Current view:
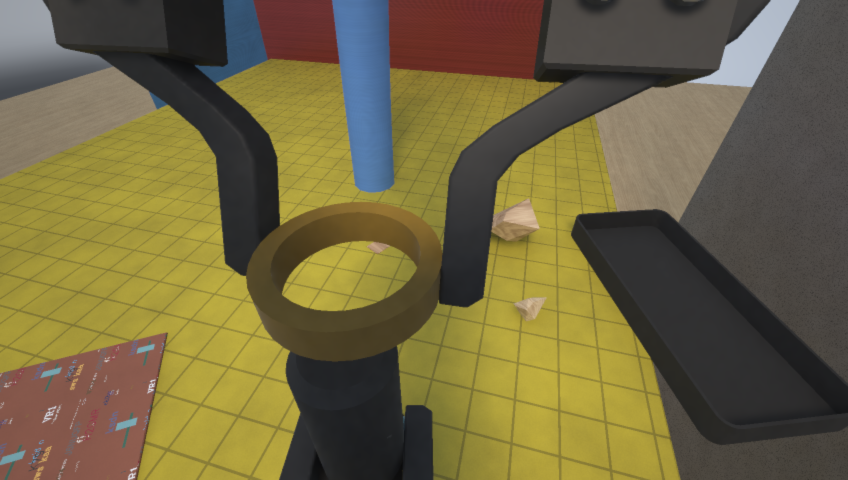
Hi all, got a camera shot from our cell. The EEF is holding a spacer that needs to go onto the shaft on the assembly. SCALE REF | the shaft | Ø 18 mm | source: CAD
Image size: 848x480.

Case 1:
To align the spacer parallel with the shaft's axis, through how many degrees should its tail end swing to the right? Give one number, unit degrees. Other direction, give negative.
+0.6
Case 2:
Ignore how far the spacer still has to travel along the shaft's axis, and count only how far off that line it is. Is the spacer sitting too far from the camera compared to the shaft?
Yes
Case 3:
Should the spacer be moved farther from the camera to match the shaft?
No
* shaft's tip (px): (341, 349)
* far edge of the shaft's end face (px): (335, 316)
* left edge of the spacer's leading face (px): (259, 305)
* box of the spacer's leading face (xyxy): [259, 230, 441, 362]
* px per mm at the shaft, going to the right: 6.5
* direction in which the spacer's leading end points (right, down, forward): [0.01, 0.78, 0.63]
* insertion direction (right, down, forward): [0.00, 0.78, 0.62]
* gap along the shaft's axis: 10.1 mm
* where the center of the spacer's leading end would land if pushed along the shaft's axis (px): (359, 326)
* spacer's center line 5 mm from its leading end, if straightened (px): (348, 259)
